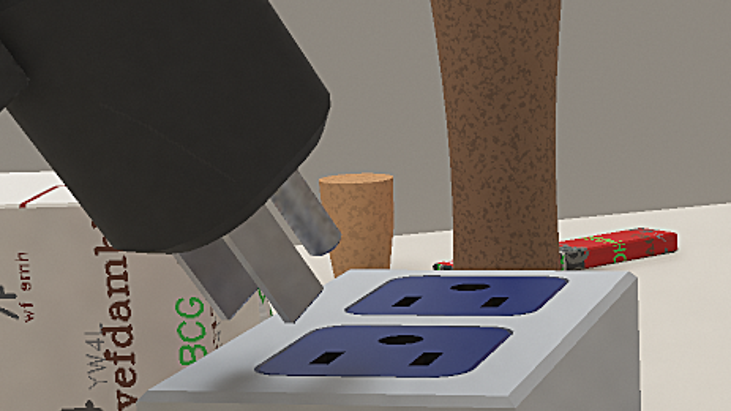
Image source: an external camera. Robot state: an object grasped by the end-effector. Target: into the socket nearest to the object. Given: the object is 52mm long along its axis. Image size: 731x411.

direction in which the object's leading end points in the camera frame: [0.45, 0.71, 0.55]
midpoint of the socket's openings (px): (387, 349)
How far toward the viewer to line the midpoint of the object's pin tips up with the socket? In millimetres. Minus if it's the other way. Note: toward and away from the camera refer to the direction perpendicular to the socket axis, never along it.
-3.7
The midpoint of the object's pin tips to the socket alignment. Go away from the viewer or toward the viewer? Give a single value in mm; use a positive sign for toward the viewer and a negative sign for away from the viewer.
-3.7
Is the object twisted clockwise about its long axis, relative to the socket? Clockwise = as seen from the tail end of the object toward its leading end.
yes
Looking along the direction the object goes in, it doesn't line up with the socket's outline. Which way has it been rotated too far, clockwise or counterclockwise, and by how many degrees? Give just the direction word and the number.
clockwise 31.4
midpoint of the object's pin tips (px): (298, 278)
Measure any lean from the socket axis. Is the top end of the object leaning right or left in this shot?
Left.
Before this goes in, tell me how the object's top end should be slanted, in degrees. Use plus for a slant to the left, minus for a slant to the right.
-28.1°
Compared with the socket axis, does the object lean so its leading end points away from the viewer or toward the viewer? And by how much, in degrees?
away, 19.0 degrees
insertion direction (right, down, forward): [0.03, 0.97, 0.25]
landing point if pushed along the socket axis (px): (304, 360)
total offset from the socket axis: 11.1 mm
